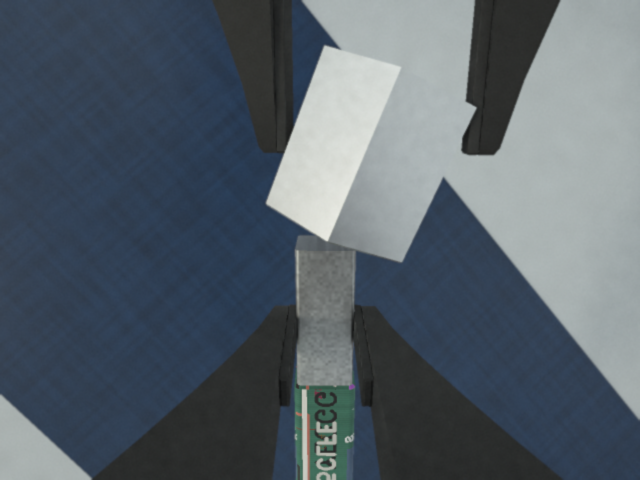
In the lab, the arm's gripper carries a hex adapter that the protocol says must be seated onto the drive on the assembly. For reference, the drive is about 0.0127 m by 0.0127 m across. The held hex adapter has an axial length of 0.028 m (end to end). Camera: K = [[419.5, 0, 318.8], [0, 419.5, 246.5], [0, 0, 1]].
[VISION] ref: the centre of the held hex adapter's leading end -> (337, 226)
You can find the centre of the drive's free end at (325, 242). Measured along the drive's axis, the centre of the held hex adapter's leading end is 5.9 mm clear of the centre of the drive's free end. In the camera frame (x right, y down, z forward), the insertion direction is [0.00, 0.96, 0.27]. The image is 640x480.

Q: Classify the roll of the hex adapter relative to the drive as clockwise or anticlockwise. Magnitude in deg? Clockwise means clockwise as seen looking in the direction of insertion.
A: 9° clockwise

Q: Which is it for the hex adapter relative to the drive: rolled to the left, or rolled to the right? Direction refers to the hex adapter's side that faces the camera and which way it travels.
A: Left

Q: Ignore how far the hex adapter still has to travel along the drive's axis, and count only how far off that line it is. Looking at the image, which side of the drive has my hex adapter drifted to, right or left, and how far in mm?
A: Right, 2.5 mm

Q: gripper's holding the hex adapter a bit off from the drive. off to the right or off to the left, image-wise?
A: to the right

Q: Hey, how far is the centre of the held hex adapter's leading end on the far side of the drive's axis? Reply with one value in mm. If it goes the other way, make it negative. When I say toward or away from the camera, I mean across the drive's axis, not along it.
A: -9.7

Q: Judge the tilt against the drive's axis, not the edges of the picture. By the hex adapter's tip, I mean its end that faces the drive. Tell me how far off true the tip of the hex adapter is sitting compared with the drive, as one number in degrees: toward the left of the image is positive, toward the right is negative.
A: 22°

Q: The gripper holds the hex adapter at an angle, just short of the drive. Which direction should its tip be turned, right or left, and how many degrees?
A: Right, 22 degrees
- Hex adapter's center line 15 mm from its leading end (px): (368, 153)
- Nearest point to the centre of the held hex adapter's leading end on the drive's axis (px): (325, 216)
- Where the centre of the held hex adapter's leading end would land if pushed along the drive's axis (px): (337, 255)
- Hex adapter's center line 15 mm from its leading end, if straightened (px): (338, 147)
